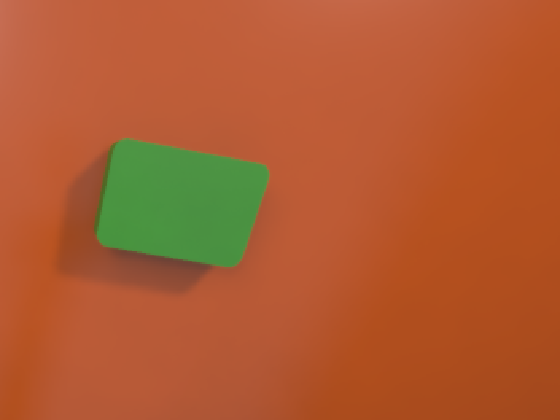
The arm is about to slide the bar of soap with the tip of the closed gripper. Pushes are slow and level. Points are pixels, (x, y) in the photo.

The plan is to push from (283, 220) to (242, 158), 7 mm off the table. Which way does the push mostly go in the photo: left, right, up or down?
up

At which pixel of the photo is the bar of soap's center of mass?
(175, 204)

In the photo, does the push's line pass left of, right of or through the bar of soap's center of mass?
Right of it

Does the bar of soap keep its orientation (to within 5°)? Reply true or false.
false
